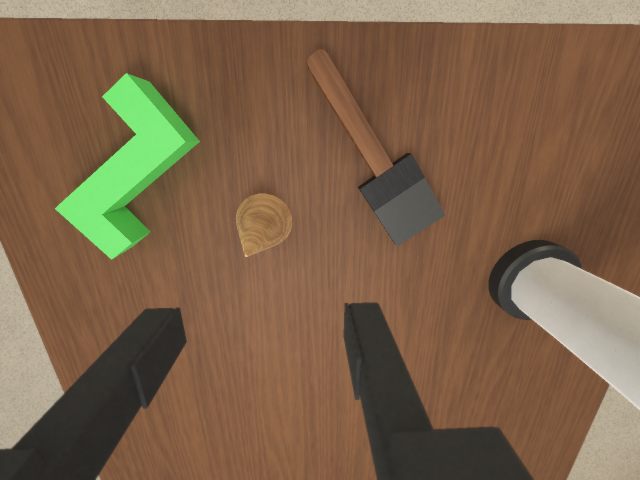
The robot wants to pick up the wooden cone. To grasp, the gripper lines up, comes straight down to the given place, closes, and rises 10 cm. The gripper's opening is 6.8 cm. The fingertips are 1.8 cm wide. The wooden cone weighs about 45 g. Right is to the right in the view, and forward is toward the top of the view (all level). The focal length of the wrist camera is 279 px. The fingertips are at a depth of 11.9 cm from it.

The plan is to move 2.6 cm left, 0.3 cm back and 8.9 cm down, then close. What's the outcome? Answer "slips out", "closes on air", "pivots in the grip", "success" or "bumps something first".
success
